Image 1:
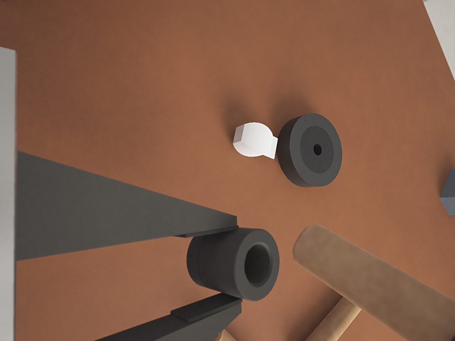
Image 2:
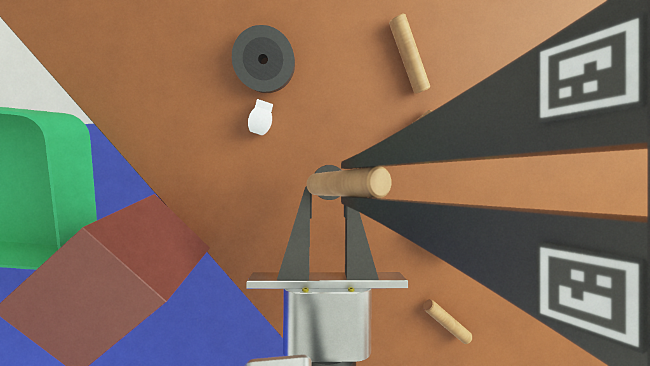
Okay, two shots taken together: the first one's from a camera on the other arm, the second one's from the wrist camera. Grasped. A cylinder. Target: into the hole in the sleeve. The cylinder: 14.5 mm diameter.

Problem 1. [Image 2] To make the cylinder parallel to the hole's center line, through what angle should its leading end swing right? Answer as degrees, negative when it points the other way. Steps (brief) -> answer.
Leading end at [315, 184]
50 mm back along its center line: [360, 182]
If it were straight, that would be at [316, 184]
The difference has a component of 45.0 px right
At about 2.02 px/mm, that's 45.0 / 2.02 = 22.3 mm
Its rear end leans asin(22.3 / 50) = 26° that way, so its leading end points left
So: 26

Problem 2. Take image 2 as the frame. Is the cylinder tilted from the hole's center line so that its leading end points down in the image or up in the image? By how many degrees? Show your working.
Leading end at [315, 184]
50 mm back along its center line: [360, 182]
If it were straight, that would be at [316, 184]
The difference has a component of 1.4 px up in the image
At about 2.03 px/mm, that's 1.4 / 2.03 = 0.7 mm
Its rear end leans asin(0.7 / 50) = 1° that way, so its leading end points down in the image
So: 1° down
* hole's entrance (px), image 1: [259, 264]
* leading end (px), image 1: [304, 241]
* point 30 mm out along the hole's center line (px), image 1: [335, 277]
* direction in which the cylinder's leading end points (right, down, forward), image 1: [-0.66, -0.36, 0.66]
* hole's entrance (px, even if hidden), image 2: [329, 182]
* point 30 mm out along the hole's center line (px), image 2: [332, 182]
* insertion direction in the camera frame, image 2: [-0.03, 0.01, 1.00]
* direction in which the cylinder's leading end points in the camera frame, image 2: [-0.48, 0.02, 0.88]
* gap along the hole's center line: 21.1 mm
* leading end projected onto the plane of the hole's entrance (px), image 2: [315, 184]
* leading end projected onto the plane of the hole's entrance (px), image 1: [255, 237]
